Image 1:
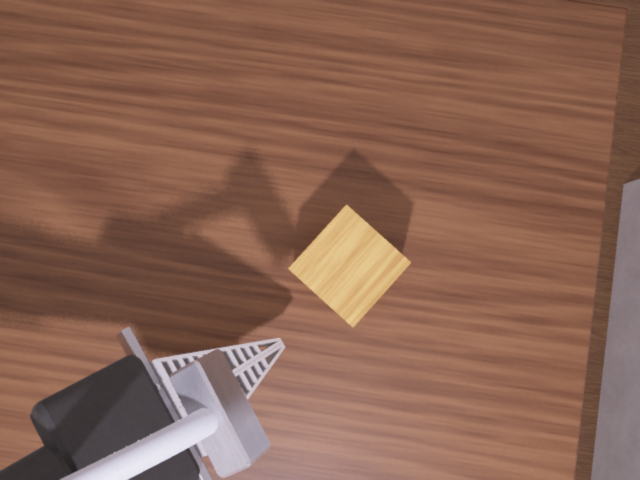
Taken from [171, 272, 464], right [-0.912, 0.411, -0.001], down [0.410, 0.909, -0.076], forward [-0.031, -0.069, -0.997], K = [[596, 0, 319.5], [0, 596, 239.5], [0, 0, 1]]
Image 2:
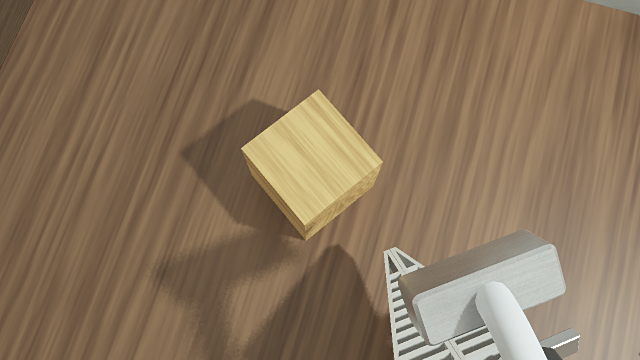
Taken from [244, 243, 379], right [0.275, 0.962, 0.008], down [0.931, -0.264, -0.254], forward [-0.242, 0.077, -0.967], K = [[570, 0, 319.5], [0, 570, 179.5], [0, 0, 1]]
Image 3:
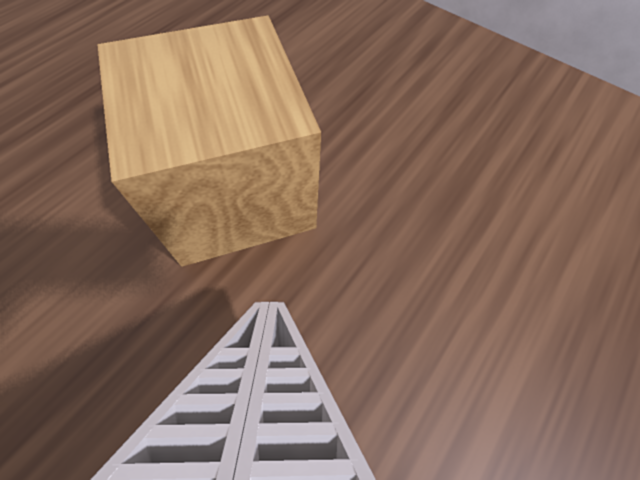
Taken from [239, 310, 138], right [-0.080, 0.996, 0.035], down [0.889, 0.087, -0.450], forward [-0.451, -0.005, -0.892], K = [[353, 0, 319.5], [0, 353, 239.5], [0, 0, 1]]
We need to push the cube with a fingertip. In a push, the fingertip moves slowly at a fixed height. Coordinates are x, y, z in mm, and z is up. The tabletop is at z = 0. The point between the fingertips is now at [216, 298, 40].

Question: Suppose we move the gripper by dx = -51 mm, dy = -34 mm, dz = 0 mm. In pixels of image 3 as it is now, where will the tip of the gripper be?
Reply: [194, 166]

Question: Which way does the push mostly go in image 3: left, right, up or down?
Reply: up

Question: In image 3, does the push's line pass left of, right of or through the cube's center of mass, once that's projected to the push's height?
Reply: Left of it

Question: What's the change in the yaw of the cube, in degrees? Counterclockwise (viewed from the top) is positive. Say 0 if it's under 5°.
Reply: -17
